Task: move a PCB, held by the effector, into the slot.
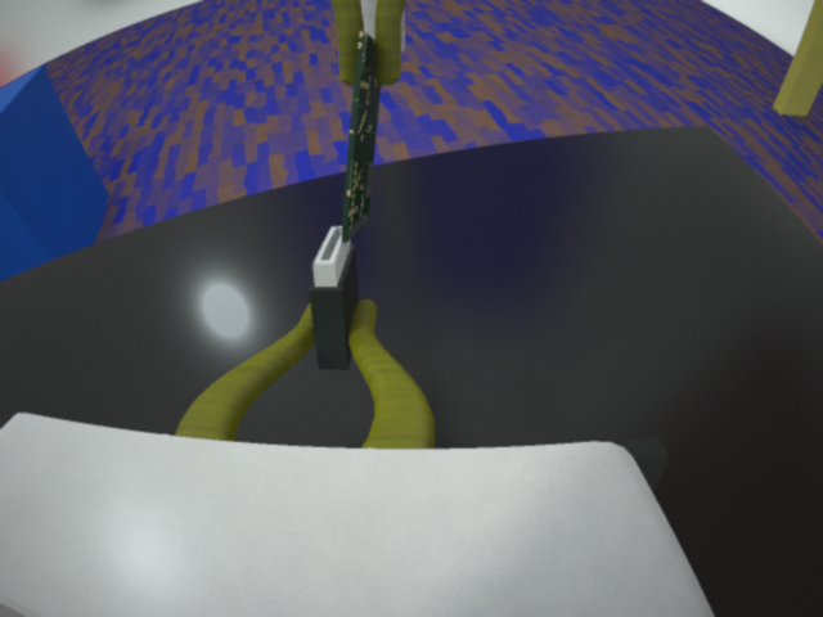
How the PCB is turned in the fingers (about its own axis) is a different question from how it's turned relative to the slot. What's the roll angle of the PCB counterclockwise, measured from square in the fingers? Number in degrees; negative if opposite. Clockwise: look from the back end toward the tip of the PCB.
-9
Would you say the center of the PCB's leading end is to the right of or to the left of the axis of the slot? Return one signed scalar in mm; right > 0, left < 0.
6.9
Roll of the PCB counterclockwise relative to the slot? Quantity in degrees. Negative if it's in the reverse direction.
-8
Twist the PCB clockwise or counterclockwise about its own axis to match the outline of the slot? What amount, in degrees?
8 degrees counterclockwise
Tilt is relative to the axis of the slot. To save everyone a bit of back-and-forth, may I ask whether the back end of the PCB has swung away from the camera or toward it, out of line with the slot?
Away
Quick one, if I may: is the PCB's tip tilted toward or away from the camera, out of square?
Toward
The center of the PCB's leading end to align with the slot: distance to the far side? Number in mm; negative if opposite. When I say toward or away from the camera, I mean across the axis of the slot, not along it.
-4.0
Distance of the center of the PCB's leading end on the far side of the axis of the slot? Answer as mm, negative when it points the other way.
4.0
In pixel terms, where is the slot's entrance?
[332, 242]
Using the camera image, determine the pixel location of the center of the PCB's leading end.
[355, 231]
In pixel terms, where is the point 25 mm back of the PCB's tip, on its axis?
[362, 148]
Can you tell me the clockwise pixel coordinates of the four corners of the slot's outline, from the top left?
[335, 227], [343, 227], [329, 260], [319, 260]
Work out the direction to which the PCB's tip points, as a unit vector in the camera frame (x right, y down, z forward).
[-0.11, 0.91, 0.41]
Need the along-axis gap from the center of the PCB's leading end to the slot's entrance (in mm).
1.4
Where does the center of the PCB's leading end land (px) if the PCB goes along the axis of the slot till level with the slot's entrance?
[356, 236]
